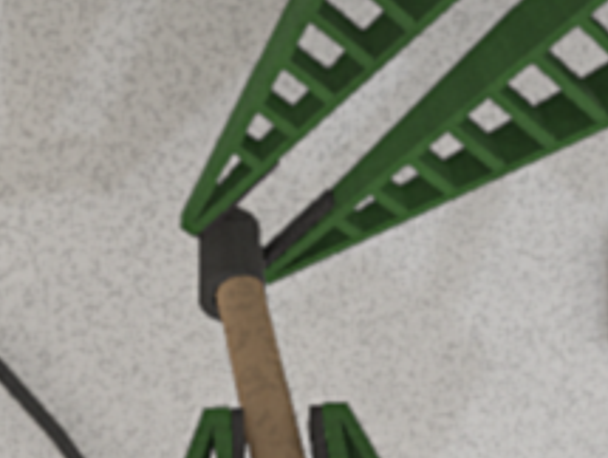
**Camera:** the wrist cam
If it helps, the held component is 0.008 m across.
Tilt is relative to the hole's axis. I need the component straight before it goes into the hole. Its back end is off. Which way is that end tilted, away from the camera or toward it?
Away from the camera.
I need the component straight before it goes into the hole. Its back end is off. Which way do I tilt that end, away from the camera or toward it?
Toward the camera.
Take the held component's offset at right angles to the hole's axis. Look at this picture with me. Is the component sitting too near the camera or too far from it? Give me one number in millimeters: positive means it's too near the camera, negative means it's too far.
+28.0 mm
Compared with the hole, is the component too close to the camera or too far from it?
Too close
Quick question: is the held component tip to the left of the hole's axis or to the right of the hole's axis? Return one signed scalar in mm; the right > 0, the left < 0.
1.5
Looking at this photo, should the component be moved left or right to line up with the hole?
It should be moved left.
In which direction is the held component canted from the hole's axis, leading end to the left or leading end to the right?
Left
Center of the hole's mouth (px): [232, 299]
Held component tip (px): [239, 290]
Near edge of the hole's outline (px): [231, 284]
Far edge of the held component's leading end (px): [240, 304]
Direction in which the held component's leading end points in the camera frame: [-0.18, -0.61, 0.77]
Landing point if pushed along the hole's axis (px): [234, 190]
